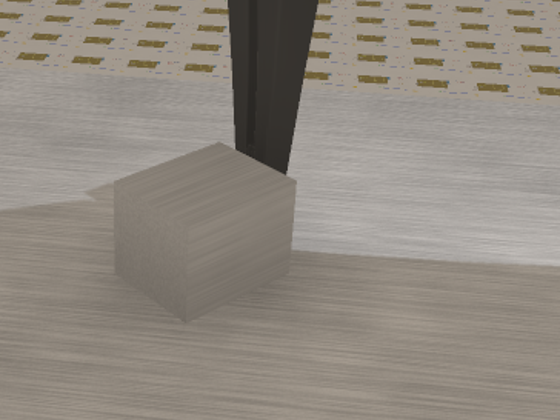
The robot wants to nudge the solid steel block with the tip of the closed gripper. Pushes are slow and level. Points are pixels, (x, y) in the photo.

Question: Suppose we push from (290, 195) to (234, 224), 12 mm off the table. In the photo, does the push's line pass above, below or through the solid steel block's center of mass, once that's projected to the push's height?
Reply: Through it

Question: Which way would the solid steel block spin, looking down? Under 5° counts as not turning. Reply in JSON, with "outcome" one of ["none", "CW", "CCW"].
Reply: {"outcome": "none"}
